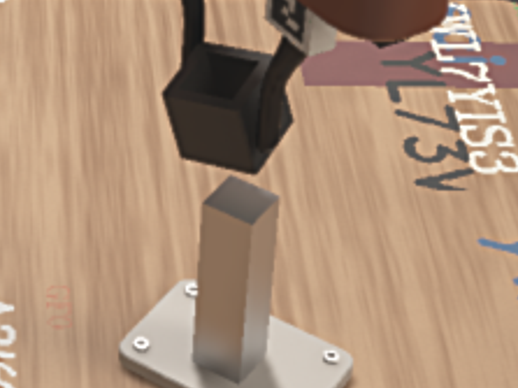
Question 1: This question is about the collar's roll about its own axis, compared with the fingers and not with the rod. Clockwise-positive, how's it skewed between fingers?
-28°

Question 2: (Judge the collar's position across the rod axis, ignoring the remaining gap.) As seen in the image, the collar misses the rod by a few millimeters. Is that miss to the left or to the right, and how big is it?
To the left, 2.0 mm

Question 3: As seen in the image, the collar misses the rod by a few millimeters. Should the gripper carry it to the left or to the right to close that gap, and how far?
To the right, 2.0 mm

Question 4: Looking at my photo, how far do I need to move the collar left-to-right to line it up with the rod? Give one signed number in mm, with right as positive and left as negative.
+2.0 mm

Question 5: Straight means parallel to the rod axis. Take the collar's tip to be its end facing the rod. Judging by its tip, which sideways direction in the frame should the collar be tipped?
Left

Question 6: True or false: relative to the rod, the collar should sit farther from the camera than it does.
False

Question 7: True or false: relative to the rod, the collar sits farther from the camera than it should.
True
